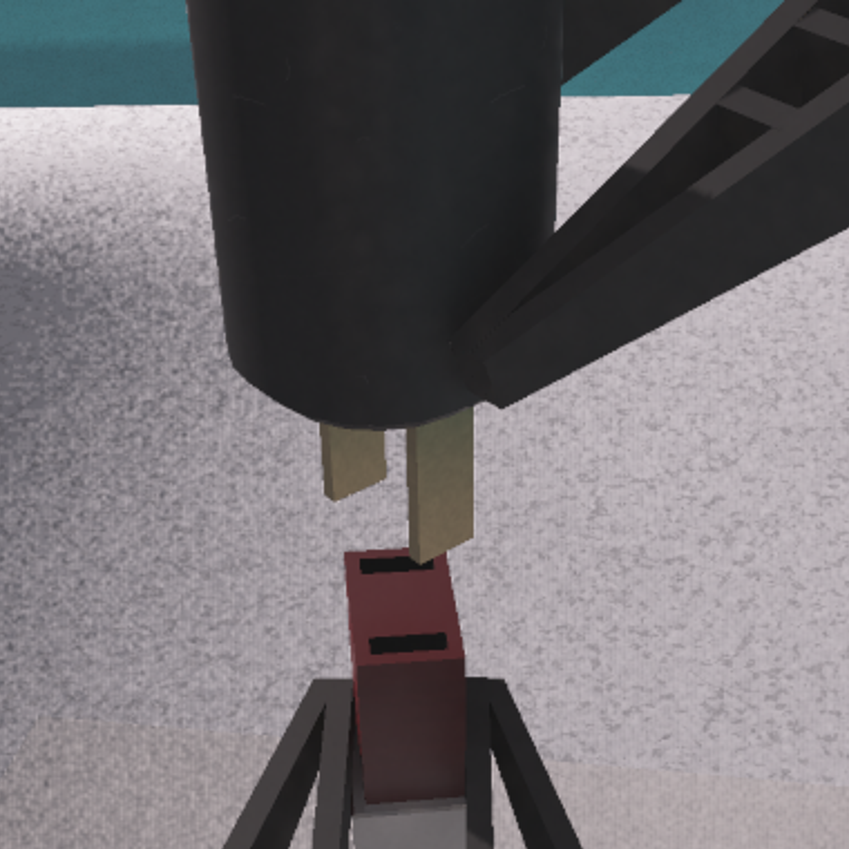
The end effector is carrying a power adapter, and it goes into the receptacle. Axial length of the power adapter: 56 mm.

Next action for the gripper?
Roll the power adapter 34 degrees clockwise, as seen from its tail end. Then guide it straight in.
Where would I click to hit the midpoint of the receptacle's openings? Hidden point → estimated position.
(402, 602)
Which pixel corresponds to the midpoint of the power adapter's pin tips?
(397, 519)
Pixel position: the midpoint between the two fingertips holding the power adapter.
(362, 308)
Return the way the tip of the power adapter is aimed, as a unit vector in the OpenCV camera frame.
[-0.03, 0.71, 0.70]
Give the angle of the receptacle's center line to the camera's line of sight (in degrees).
53 degrees
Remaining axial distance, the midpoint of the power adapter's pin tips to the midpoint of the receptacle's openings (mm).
9.7 mm
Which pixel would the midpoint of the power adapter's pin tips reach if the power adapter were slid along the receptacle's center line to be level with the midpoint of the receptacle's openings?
(401, 602)
